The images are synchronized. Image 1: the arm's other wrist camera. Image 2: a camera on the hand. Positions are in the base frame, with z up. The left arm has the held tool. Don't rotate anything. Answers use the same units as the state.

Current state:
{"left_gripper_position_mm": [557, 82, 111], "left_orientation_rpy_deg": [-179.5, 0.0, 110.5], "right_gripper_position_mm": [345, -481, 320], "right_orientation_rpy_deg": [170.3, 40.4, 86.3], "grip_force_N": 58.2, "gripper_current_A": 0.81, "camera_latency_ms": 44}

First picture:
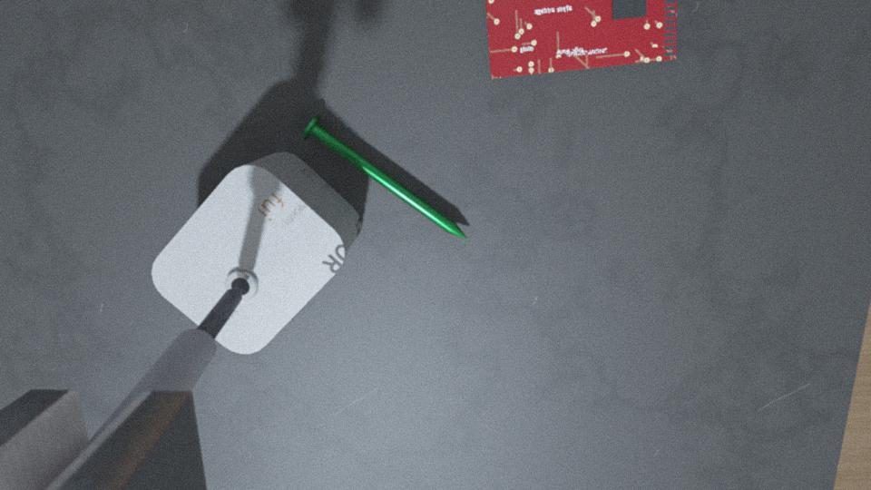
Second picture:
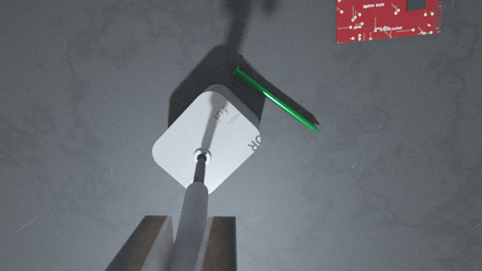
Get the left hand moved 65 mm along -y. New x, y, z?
[557, 17, 111]
